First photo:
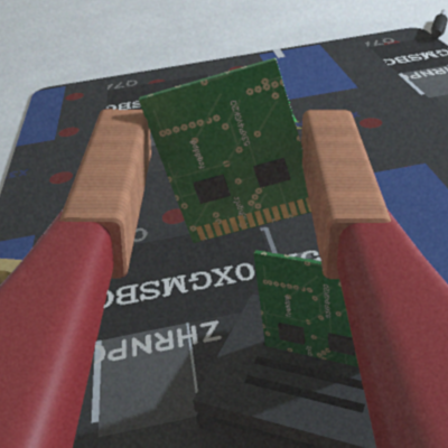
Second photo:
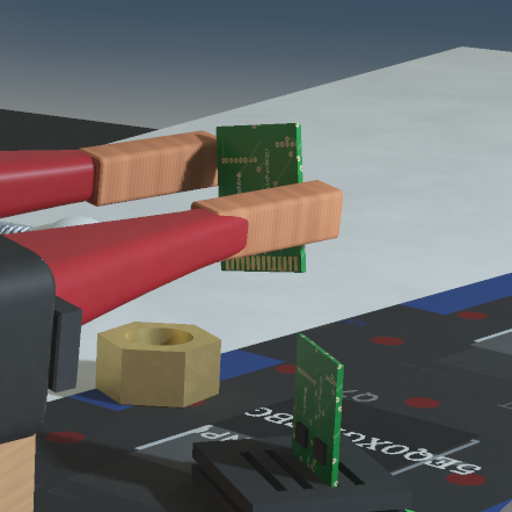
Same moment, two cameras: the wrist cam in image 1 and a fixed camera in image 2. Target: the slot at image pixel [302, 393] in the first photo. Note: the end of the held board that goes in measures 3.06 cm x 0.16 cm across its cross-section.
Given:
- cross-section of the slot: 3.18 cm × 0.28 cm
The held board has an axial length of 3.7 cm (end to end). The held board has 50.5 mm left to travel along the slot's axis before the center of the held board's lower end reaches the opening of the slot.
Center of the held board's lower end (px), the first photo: (256, 225)
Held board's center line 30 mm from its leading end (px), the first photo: (217, 109)
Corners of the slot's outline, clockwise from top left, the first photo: (247, 374), (365, 404), (362, 413), (243, 382)
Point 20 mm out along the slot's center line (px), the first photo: (296, 333)
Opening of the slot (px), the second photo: (262, 470)
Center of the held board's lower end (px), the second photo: (262, 271)
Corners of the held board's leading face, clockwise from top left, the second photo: (221, 270), (225, 270), (306, 272), (301, 272)
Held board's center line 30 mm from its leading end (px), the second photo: (258, 153)
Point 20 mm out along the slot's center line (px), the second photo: (266, 395)
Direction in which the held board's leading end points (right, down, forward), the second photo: [0.04, 1.00, 0.00]
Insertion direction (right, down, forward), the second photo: [-0.06, 0.98, 0.17]
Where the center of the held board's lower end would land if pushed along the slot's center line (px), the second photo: (253, 462)
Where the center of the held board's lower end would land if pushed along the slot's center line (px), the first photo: (275, 386)
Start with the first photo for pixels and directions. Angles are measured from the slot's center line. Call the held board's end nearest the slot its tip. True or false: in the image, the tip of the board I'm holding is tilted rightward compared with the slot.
True
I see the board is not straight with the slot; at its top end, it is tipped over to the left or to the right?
It is tipped to the left.
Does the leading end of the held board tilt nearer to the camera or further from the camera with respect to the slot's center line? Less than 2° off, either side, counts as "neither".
Nearer
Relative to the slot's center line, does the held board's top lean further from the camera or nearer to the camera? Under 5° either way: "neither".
neither
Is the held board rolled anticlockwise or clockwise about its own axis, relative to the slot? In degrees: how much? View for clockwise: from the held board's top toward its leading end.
Anticlockwise, 23°
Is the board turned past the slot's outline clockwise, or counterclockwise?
counterclockwise
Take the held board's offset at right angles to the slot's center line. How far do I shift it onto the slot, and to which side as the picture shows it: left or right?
6.7 mm to the right
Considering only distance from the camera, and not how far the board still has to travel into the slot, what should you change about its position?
Move it closer to the camera
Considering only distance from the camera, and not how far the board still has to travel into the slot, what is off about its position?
It is too far from the camera
